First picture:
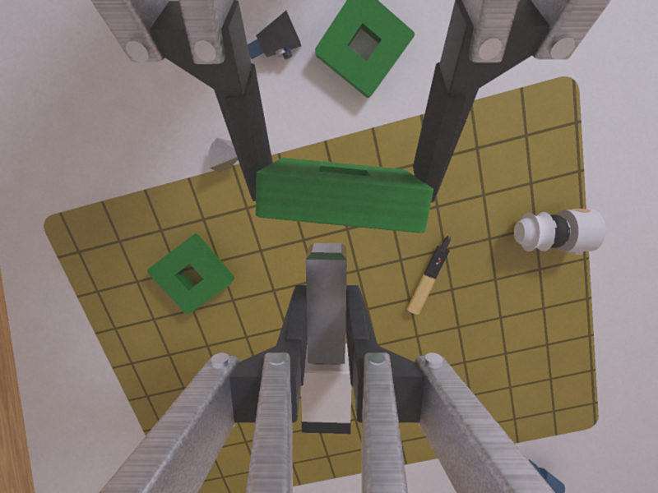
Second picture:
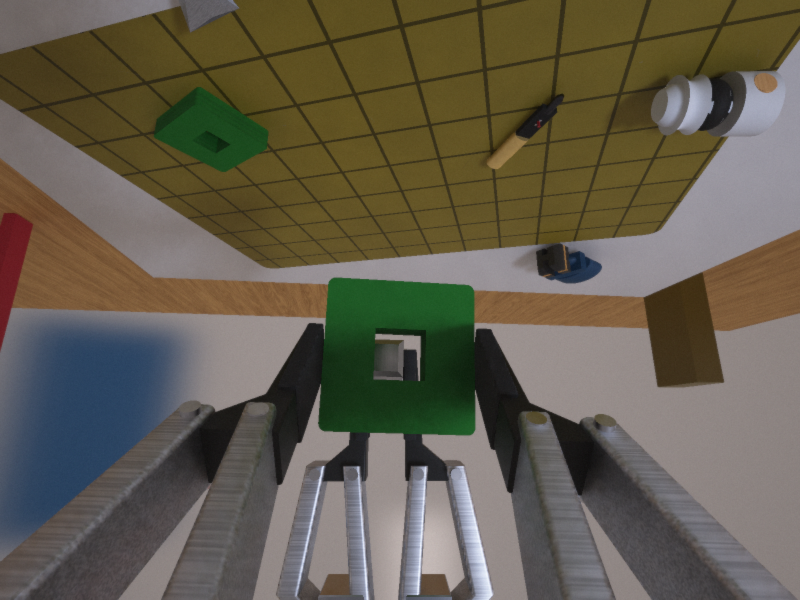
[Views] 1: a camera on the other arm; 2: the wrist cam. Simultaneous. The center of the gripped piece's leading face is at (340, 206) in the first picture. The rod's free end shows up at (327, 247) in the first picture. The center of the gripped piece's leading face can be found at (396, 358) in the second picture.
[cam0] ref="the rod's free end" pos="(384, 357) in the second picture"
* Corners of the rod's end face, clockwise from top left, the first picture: (313, 243), (341, 243), (341, 252), (311, 252)
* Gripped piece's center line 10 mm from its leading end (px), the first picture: (343, 177)
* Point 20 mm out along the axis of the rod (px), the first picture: (327, 193)
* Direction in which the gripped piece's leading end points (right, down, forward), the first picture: [-0.09, 0.94, 0.32]
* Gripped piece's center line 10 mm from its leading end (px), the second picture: (399, 355)
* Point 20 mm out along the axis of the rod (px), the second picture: (383, 350)
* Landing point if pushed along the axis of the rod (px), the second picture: (396, 362)
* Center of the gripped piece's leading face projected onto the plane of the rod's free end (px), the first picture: (339, 249)

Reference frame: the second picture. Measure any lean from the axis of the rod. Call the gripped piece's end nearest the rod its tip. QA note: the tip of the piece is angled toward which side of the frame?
Left

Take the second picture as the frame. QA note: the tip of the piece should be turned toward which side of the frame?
Right

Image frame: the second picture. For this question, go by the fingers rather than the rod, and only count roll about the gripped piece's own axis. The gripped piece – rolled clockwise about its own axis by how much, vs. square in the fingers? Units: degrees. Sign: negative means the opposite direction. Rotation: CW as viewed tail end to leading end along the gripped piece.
0

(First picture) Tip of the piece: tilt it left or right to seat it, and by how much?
Right by 5°

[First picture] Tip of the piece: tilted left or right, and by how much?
Left by 5°
